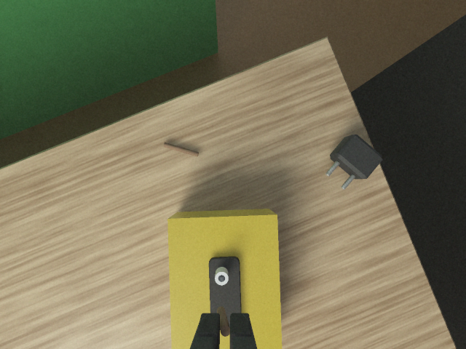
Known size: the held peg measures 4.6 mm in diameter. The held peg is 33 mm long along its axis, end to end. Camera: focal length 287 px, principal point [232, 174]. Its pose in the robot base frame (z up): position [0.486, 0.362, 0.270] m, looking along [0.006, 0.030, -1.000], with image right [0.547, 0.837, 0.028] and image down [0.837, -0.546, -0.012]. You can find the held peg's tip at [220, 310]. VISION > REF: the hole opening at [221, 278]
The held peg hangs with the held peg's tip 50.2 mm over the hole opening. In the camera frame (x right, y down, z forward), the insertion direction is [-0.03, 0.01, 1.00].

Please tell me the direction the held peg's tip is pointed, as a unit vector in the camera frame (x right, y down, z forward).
[-0.10, 0.19, 0.98]

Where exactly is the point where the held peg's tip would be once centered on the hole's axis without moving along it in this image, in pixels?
[220, 309]

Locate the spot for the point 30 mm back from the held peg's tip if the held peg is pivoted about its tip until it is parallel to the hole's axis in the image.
[219, 340]

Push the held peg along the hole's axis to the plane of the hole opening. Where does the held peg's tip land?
[221, 279]

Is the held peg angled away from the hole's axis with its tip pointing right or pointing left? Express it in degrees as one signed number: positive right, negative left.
-4

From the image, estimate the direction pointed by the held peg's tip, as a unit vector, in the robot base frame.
[0.11, -0.16, -0.98]

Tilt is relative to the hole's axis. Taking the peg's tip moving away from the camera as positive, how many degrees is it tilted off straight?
10°

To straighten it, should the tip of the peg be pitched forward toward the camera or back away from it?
The tip should be pitched forward toward the camera.

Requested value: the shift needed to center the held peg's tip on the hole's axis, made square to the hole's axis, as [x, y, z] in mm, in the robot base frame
[-0.5, 0.1, 0.0]

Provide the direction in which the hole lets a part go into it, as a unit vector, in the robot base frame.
[0.00, 0.00, -1.00]
